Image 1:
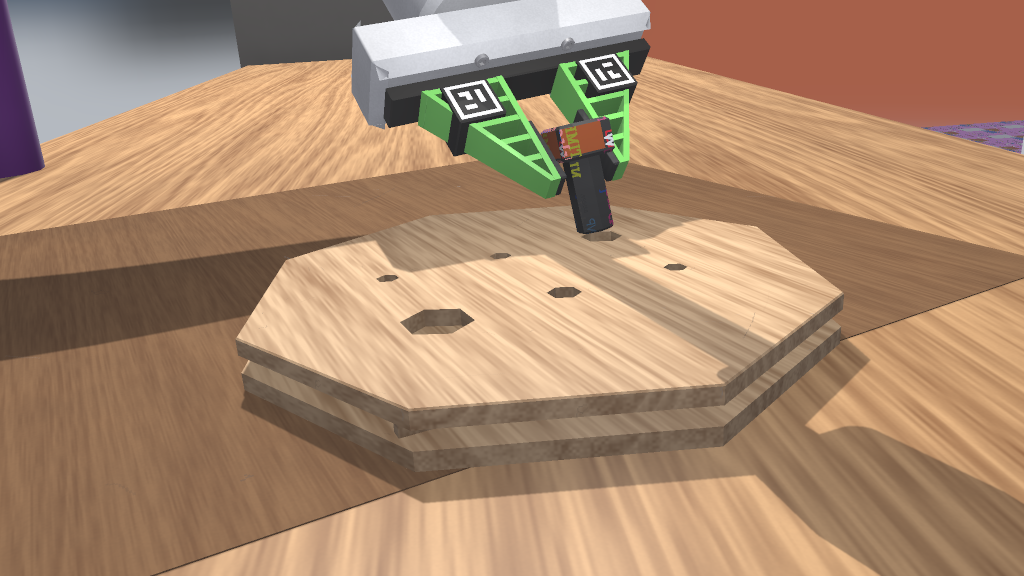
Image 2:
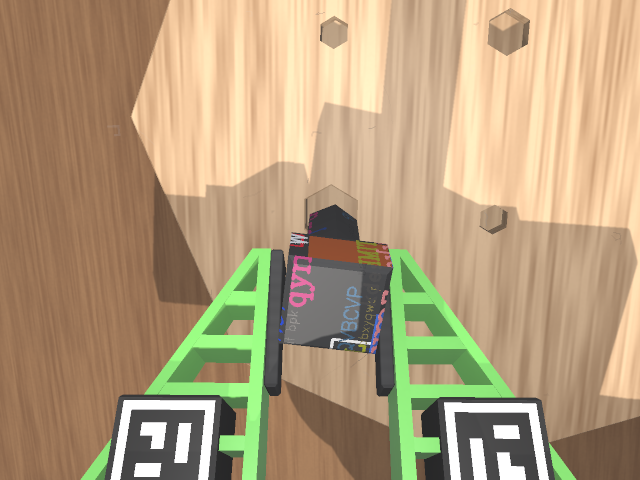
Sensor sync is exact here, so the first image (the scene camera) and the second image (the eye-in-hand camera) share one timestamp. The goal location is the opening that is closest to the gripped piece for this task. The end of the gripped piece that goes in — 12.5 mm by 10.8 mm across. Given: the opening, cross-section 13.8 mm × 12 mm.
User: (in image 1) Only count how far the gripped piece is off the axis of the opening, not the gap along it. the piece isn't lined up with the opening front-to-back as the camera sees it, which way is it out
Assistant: back, away from the camera
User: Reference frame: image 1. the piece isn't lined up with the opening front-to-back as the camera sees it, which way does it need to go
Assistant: forward, toward the camera
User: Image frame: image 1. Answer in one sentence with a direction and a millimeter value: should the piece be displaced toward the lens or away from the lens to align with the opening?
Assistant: It should be displaced 2.3 mm toward the lens.
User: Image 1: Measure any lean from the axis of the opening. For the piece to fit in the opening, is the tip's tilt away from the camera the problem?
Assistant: No
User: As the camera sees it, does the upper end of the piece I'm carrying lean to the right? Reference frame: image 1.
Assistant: No
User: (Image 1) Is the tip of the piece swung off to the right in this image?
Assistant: Yes.
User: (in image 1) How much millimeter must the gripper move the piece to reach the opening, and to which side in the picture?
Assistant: 1.8 mm to the right
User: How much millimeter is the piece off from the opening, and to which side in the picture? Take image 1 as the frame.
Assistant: 1.8 mm to the left
